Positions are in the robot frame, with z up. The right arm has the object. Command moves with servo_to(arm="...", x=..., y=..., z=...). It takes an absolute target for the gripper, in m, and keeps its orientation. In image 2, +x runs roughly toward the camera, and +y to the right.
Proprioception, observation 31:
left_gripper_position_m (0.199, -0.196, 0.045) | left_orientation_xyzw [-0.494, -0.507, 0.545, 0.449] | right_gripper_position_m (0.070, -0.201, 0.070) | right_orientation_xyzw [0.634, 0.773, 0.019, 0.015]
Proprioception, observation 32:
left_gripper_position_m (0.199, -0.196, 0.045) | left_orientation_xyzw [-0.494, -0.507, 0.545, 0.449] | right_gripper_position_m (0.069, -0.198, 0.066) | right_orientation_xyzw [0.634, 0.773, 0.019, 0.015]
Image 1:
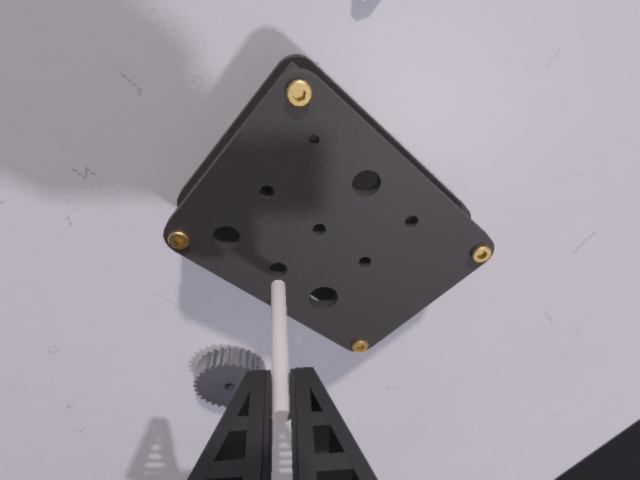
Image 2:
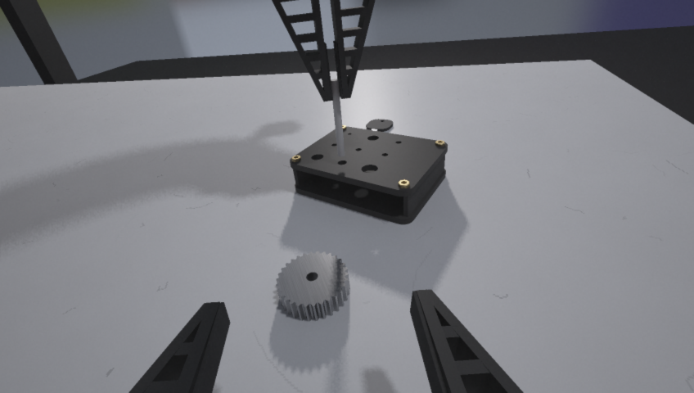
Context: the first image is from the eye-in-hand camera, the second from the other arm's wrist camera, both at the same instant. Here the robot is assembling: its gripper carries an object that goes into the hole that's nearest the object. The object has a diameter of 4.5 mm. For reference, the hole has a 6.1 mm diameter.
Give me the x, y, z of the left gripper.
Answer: (0.199, -0.196, 0.045)
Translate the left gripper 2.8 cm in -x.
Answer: servo_to(arm="left", x=0.171, y=-0.196, z=0.045)
